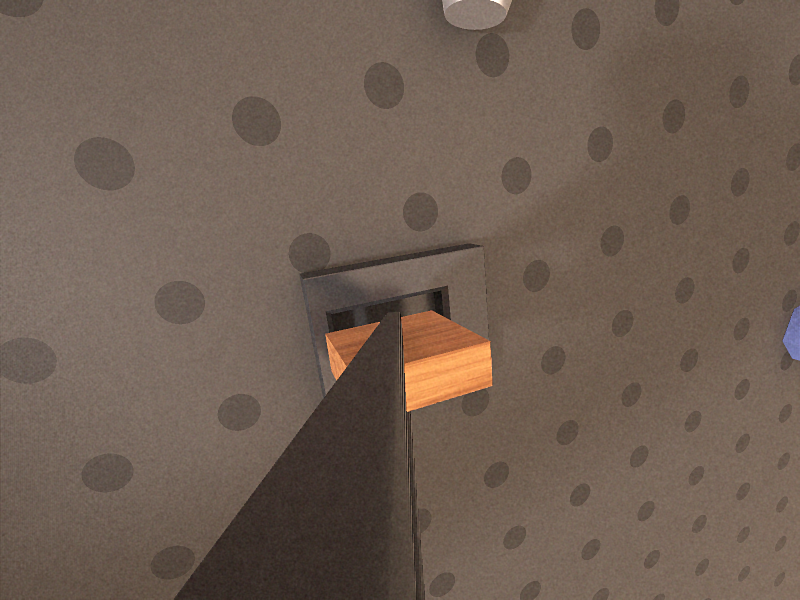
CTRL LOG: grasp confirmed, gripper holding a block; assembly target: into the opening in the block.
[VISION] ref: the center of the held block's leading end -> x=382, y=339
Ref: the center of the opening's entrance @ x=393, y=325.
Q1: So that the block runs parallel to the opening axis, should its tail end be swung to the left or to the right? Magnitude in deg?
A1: 1 degree left
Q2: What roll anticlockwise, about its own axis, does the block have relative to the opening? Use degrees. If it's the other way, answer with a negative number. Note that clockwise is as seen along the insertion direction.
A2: -1
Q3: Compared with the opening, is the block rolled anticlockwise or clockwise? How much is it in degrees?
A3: 1 degree clockwise
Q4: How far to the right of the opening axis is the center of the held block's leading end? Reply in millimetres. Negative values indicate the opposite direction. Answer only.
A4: -5.7
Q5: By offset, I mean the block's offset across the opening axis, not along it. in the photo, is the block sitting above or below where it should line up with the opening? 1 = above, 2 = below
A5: 2
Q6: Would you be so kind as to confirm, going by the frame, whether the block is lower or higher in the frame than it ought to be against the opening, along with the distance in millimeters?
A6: Lower, 3.2 mm
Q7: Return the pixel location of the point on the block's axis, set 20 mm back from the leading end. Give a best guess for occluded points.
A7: x=403, y=358
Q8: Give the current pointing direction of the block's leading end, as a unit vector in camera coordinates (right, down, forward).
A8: [-0.36, -0.20, 0.91]
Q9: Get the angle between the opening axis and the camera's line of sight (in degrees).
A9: 26
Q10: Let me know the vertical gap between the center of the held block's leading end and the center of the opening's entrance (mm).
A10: 4.9
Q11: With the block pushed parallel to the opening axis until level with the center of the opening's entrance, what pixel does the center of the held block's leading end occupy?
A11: x=378, y=335
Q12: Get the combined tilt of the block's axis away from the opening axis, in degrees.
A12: 1
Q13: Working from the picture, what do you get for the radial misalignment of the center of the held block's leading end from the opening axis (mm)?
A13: 6.6
